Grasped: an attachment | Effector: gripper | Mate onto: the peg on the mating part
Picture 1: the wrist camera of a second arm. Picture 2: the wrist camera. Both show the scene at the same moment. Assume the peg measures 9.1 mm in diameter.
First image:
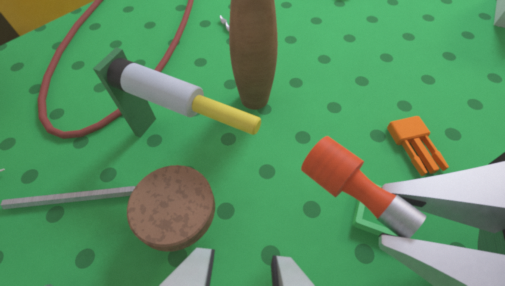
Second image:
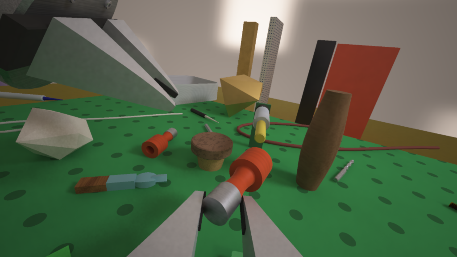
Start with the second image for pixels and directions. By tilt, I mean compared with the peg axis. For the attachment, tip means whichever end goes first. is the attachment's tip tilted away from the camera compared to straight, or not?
yes
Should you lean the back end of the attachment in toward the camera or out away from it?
away
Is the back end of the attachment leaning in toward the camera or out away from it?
toward
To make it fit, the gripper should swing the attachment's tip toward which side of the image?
Left
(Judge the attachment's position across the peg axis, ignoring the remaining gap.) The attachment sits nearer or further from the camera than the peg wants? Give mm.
Further, 3.8 mm.
